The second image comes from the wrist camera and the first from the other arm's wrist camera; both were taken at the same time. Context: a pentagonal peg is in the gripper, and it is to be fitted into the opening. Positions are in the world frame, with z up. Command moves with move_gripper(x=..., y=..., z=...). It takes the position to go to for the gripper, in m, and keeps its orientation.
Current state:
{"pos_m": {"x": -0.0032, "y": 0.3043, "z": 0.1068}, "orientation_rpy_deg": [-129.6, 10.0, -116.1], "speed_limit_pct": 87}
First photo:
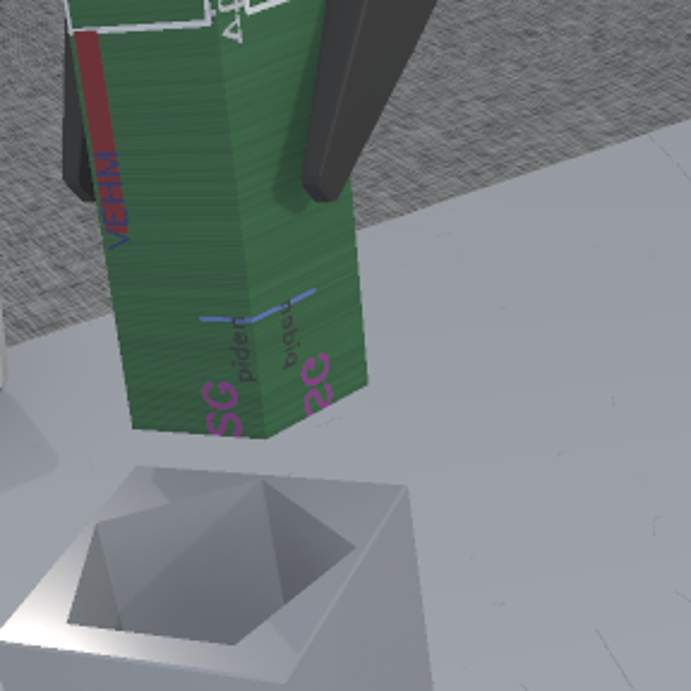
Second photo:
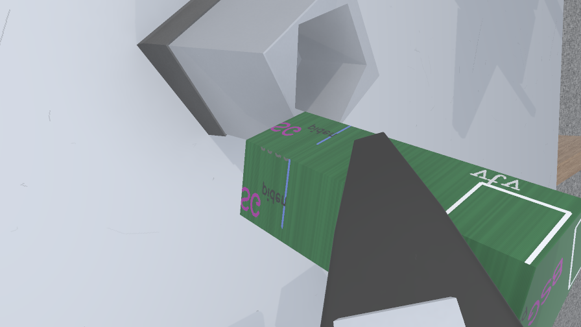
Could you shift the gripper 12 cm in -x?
move_gripper(x=-0.1232, y=0.3043, z=0.1068)
